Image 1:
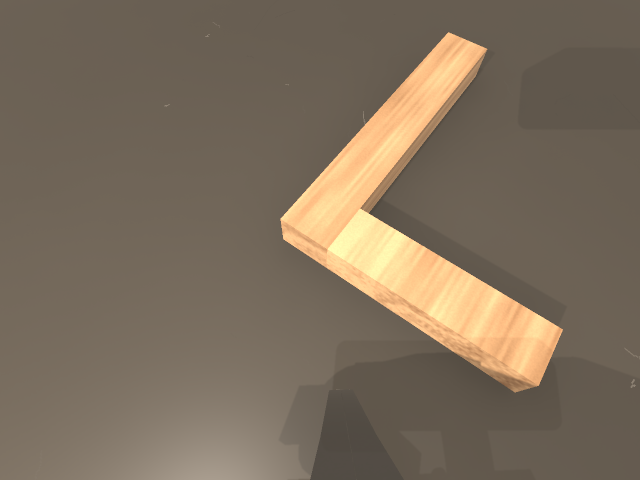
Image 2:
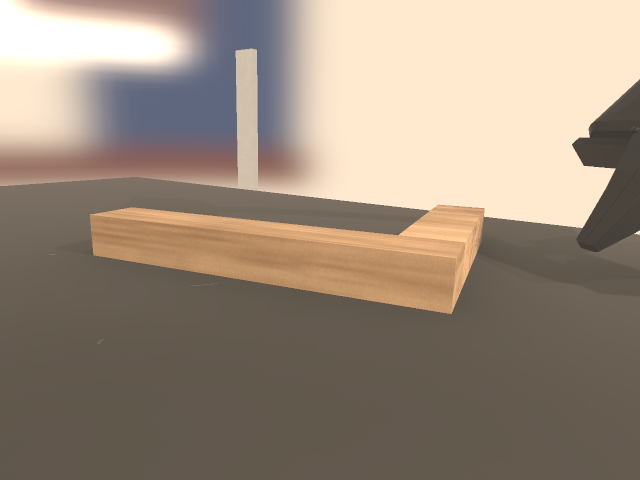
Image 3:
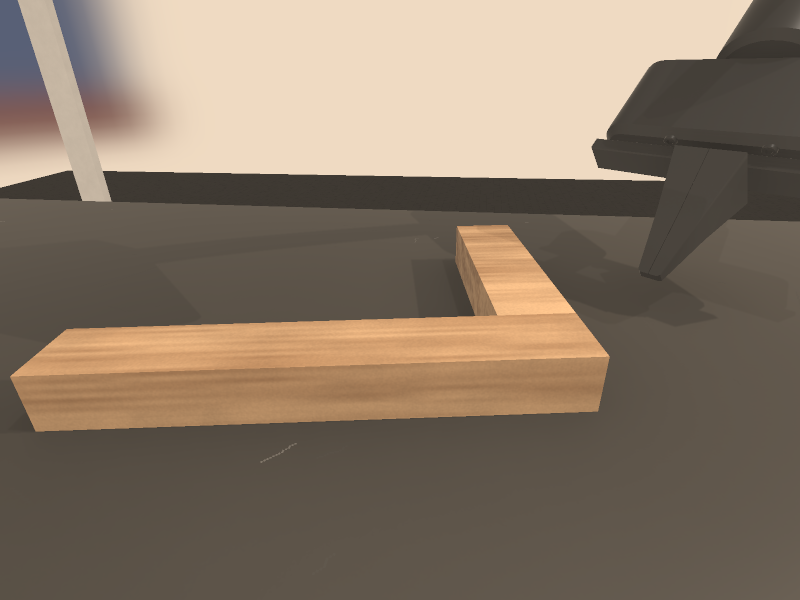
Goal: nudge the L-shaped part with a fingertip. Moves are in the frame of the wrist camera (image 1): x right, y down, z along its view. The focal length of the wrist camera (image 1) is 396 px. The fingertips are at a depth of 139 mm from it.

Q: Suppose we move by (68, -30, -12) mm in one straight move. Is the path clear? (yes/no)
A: yes
